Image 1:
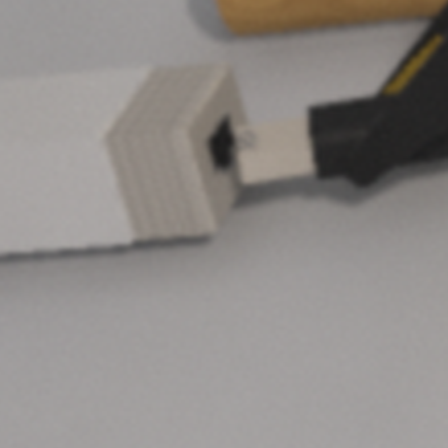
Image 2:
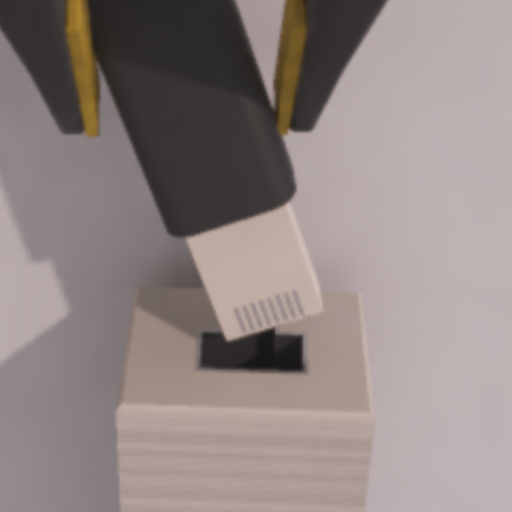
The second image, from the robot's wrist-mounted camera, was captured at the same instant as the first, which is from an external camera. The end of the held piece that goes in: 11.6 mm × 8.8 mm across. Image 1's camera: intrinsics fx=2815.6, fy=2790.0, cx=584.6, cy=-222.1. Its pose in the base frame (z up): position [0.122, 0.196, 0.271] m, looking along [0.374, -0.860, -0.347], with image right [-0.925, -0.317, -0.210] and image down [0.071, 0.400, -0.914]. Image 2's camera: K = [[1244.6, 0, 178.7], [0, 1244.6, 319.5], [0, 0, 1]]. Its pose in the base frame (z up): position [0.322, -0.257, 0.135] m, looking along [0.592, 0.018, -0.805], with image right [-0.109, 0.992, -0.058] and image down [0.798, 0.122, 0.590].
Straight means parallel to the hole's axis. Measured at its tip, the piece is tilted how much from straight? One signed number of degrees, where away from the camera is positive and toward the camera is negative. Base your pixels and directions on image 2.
-5°

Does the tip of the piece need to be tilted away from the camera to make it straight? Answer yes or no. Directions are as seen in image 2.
yes

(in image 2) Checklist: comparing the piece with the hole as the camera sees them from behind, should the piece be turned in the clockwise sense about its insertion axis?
Yes

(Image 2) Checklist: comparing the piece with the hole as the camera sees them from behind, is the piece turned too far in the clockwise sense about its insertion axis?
No

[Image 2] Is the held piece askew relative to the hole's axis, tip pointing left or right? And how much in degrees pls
Right, 20°

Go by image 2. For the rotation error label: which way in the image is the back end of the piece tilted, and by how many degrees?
Left, 20°

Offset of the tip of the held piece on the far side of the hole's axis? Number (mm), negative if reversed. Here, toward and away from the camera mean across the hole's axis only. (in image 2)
2
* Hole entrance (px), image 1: (221, 142)
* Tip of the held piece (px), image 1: (238, 155)
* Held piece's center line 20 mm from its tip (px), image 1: (336, 139)
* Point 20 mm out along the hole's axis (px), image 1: (312, 134)
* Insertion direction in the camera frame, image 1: [-0.95, 0.12, 0.27]
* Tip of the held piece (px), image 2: (274, 313)
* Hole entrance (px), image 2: (251, 351)
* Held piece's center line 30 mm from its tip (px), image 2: (186, 81)
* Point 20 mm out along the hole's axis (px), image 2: (257, 205)
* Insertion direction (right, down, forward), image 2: [0.00, 0.81, 0.59]
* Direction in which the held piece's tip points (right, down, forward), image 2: [0.34, 0.82, 0.46]
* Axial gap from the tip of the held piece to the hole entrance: 4 mm
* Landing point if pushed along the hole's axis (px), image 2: (272, 342)
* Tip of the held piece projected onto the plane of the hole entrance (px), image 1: (220, 157)

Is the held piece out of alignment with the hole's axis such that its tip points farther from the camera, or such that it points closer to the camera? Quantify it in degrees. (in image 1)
Closer, 21°

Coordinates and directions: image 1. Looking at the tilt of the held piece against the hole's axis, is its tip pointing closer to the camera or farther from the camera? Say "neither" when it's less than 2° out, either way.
Closer
